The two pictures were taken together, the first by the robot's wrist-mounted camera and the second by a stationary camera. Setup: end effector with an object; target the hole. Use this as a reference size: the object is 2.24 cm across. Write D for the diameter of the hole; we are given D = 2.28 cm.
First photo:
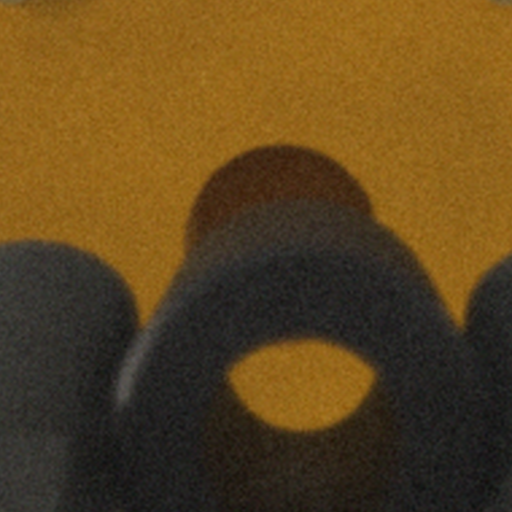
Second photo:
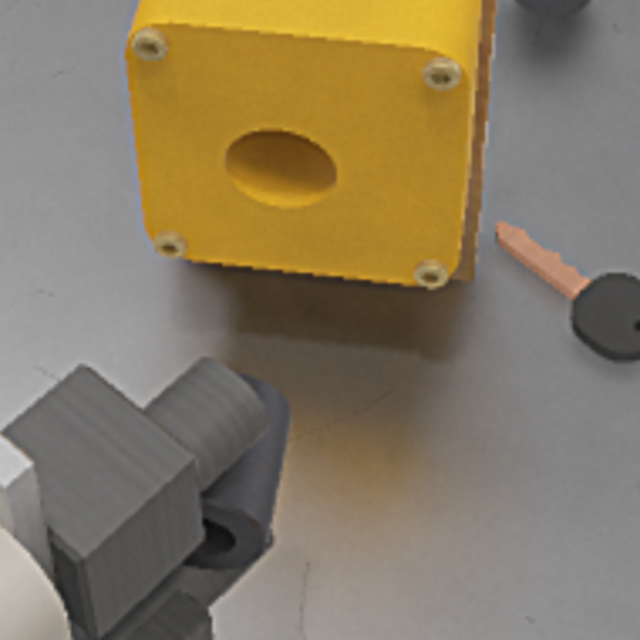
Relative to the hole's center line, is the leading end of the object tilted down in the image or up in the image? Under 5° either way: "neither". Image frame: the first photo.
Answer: neither
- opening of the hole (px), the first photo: (282, 245)
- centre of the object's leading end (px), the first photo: (301, 349)
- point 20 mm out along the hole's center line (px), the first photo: (279, 273)
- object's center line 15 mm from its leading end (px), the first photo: (301, 399)
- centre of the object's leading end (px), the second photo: (229, 407)
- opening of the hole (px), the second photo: (280, 169)
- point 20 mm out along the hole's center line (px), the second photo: (263, 247)
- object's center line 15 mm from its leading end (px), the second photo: (213, 481)
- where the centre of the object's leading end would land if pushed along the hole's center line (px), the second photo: (280, 176)
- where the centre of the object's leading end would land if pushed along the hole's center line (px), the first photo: (301, 246)
